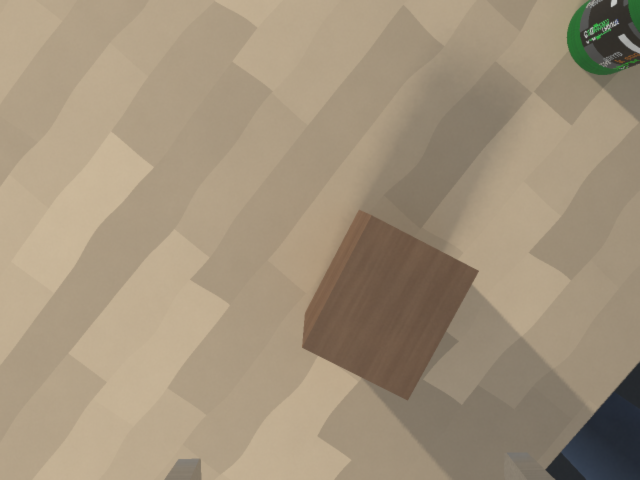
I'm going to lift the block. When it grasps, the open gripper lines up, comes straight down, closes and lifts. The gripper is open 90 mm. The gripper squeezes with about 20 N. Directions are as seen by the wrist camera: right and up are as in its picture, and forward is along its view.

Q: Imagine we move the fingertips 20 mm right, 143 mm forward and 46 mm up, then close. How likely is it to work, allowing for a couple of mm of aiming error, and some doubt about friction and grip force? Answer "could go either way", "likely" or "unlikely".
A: likely

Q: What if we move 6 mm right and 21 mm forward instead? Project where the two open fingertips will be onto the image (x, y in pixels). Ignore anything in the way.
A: (233, 441) and (499, 436)

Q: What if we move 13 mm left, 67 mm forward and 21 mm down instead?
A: (208, 447) and (418, 443)

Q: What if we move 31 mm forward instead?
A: (221, 430) and (473, 426)
